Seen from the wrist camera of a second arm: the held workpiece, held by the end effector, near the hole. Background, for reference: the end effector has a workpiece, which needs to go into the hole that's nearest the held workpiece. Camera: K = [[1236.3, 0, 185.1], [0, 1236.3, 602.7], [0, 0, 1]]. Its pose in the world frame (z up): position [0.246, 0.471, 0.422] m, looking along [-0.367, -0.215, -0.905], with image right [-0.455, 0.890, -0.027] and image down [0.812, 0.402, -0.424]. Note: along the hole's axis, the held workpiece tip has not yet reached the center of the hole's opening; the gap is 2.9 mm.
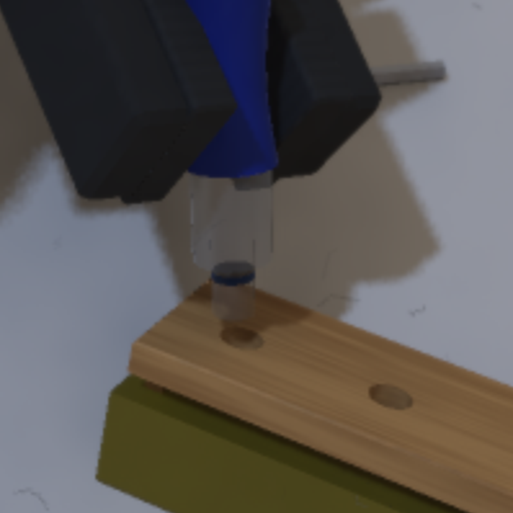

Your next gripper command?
Tilt the workpiece's rear end 14° to the right and 3° toward the viewer, pivoting on its tip. Move the workpiece 2.0 mm to the right and 2.0 mm toward the viewer. Then guide it straight in.

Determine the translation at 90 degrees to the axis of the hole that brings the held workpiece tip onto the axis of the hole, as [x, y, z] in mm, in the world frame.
[1.2, 2.5, 0.6]

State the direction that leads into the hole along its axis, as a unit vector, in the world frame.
[0.45, 0.00, -0.89]

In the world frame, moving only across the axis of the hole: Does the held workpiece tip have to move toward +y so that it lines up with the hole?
Yes

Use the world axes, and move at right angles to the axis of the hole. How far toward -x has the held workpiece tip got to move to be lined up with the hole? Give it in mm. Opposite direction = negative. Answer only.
-1.2
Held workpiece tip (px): [234, 313]
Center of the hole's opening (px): [241, 338]
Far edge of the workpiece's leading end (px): [236, 304]
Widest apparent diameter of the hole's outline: 45 px
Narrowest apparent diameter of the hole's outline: 21 px
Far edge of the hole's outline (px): [244, 327]
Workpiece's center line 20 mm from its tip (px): [230, 184]
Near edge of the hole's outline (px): [239, 348]
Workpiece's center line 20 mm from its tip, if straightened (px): [262, 190]
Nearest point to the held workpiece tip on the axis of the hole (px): [245, 321]
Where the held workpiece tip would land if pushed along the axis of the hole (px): [230, 329]
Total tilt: 14°
